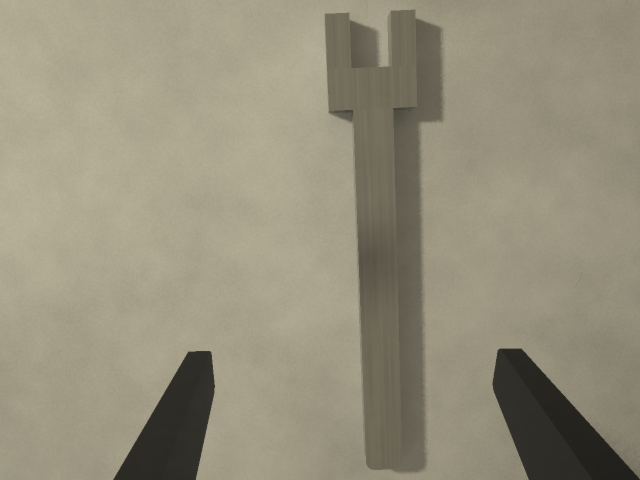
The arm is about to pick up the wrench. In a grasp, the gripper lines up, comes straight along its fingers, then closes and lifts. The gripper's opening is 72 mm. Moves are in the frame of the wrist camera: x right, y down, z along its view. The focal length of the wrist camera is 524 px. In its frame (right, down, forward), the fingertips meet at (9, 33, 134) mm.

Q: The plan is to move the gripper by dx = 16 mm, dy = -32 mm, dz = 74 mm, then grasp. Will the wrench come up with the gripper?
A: No.

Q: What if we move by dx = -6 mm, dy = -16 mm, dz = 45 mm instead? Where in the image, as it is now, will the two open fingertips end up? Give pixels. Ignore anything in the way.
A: (223, 288) and (434, 287)

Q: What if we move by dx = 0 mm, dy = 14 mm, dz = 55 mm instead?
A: (244, 369) and (443, 367)

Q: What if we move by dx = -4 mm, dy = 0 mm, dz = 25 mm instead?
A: (216, 348) and (453, 346)

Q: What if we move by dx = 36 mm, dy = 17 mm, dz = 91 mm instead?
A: (340, 356) and (507, 355)
